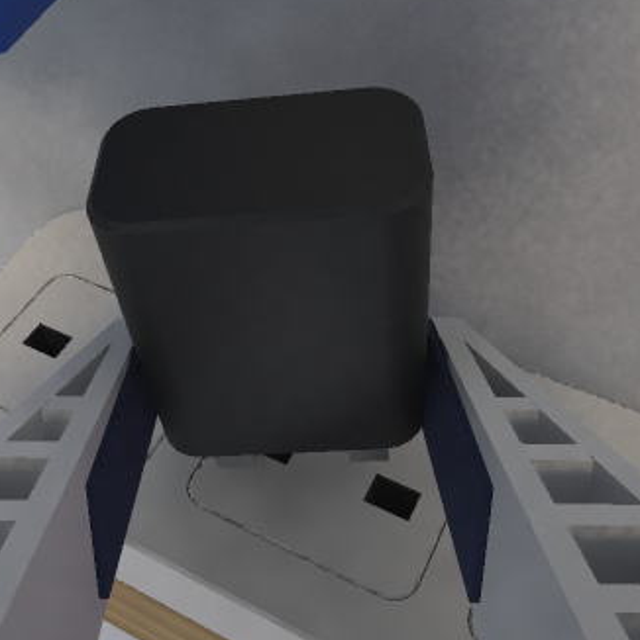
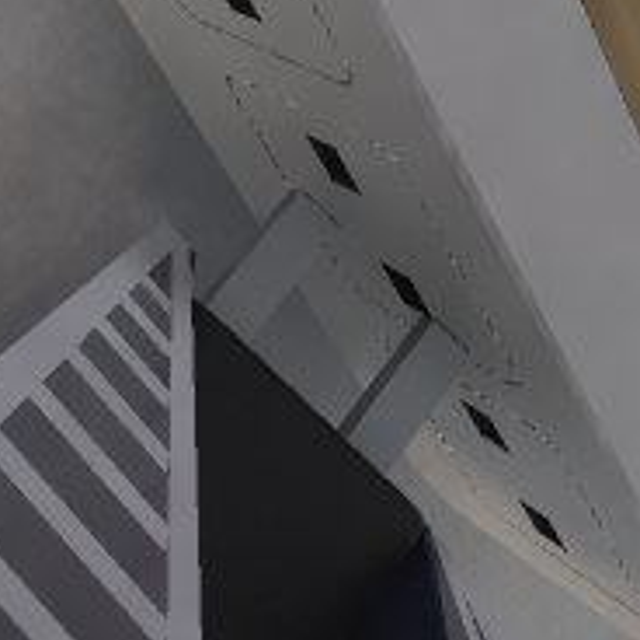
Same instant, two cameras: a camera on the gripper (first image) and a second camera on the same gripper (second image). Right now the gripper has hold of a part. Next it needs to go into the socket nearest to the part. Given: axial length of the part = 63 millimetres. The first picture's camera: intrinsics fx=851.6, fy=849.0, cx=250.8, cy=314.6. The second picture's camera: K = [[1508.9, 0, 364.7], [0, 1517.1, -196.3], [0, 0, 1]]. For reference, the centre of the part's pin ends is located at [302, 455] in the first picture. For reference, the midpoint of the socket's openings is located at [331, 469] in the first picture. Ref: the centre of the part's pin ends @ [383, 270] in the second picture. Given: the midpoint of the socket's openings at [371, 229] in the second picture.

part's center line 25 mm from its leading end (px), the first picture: [288, 362]
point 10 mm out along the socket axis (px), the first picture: [333, 438]
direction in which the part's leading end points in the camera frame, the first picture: [0.13, 0.67, 0.73]
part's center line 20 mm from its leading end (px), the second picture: [272, 413]
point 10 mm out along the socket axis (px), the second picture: [312, 293]
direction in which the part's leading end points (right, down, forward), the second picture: [0.62, -0.67, 0.40]
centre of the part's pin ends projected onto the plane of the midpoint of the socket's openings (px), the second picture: [391, 260]
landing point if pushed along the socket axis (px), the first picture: [302, 460]

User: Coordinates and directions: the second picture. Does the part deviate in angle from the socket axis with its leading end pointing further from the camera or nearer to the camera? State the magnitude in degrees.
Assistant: 4° nearer

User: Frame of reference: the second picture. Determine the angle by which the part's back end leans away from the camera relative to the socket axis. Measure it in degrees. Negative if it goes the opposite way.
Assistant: 4

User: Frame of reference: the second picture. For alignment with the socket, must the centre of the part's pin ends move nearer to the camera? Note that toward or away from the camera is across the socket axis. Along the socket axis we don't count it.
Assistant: yes

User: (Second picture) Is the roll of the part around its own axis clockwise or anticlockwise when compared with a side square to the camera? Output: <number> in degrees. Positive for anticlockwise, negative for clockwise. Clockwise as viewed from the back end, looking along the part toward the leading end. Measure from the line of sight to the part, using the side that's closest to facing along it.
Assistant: -19

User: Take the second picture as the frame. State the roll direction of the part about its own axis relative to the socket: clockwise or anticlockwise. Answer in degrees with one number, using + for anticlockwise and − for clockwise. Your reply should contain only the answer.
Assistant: 27

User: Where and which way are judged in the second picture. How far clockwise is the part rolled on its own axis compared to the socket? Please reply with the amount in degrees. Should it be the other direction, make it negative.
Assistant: -27

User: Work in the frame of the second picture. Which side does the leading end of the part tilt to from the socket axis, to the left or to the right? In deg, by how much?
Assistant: 4° left

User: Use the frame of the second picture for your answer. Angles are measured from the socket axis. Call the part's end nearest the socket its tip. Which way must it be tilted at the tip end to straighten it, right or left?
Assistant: right

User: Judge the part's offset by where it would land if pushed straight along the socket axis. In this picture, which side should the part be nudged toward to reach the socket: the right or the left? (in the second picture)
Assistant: It should be nudged toward the left.

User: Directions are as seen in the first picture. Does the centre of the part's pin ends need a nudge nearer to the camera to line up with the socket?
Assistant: yes

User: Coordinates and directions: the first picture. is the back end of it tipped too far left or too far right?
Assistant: left

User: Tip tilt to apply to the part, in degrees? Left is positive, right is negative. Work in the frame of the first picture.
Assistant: +6°
